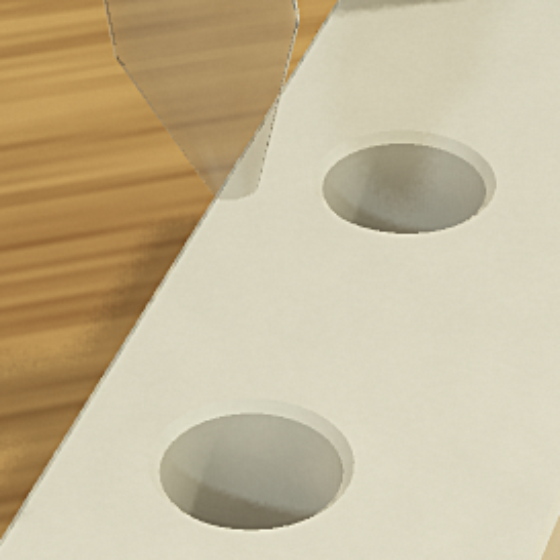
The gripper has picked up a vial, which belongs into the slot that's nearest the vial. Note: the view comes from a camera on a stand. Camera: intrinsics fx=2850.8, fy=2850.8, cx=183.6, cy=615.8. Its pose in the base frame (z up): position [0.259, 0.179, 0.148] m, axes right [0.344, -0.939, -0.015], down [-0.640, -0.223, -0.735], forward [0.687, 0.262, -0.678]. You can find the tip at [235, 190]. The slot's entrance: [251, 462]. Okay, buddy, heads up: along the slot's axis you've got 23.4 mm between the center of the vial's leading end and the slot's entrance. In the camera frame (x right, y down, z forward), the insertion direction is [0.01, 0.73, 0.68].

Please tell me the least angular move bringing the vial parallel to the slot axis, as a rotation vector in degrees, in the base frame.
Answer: [13, -7, 0]
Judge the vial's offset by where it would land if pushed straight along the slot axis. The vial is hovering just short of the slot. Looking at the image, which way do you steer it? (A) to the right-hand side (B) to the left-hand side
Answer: A
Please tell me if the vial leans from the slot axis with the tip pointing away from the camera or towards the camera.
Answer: Towards
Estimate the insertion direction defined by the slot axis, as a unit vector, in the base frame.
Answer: [0.00, 0.00, -1.00]
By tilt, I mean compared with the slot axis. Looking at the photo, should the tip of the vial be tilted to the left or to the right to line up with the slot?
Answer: To the left.
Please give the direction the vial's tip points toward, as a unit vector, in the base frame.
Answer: [-0.12, -0.22, -0.97]
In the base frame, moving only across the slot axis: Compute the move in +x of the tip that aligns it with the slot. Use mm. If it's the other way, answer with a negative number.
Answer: 0.4
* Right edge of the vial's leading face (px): [258, 186]
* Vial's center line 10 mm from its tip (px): [208, 48]
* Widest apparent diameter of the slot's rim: 184 px
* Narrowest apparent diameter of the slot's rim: 117 px
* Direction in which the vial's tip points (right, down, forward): [0.18, 0.83, 0.52]
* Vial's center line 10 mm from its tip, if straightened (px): [235, 59]
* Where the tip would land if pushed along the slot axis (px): [236, 462]
